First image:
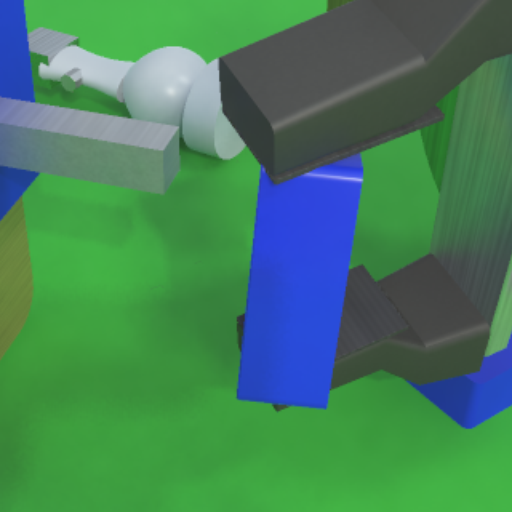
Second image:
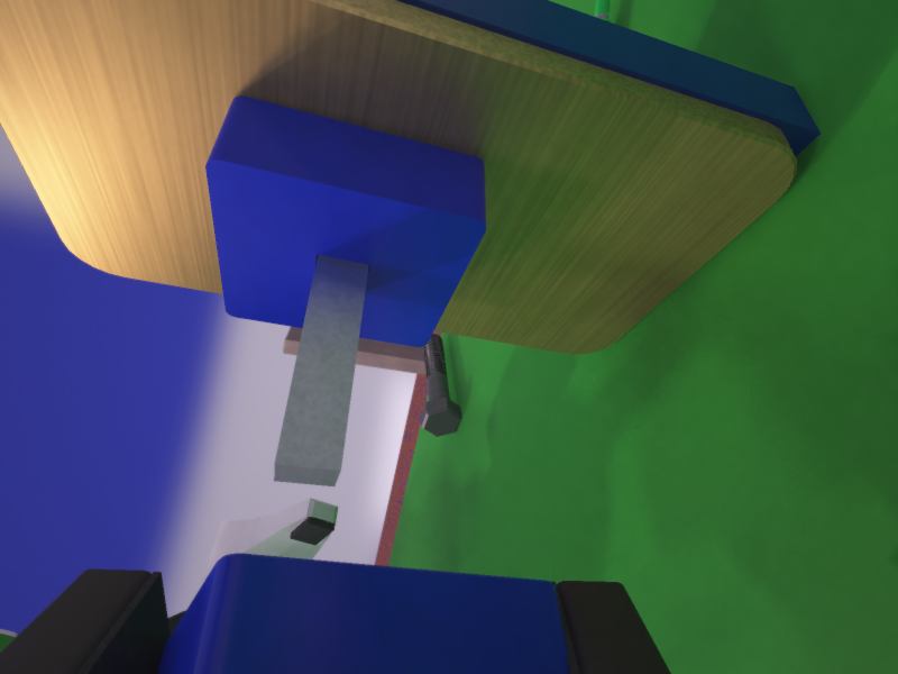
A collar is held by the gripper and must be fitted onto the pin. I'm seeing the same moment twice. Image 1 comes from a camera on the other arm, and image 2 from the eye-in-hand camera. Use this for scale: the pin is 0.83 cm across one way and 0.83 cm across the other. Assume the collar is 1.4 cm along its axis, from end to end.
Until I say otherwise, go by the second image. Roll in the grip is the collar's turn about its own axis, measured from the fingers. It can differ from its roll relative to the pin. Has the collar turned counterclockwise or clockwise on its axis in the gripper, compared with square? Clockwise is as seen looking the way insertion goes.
Clockwise
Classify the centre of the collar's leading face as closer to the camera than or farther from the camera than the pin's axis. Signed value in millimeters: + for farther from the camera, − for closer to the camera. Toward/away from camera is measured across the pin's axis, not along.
6.5
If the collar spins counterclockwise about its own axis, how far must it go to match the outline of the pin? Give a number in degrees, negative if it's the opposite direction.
13
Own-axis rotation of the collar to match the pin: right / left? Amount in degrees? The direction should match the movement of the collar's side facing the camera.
13° left
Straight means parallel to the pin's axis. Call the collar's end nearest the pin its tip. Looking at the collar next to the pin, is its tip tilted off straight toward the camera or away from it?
Its tip is tilted off away from the camera.
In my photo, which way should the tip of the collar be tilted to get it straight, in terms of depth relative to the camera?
Toward the camera
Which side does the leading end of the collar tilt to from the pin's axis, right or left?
Left
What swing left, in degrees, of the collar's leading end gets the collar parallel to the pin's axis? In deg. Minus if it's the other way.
-3
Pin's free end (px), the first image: (171, 160)
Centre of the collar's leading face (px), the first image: (253, 239)
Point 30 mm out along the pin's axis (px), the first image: (350, 191)
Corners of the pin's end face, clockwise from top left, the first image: (179, 126), (179, 169), (164, 194), (163, 150)
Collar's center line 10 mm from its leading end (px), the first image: (313, 245)
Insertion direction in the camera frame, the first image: [-0.96, -0.19, 0.18]
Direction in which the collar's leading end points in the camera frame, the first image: [-0.99, -0.11, 0.00]
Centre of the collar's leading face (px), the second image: (349, 616)
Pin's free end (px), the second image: (306, 476)
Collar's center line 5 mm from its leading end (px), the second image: (346, 661)
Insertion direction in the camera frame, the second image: [0.02, -0.85, 0.53]
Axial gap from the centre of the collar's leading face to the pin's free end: 15.9 mm
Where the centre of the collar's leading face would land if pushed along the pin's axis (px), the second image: (362, 492)
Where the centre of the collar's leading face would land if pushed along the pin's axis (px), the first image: (161, 222)
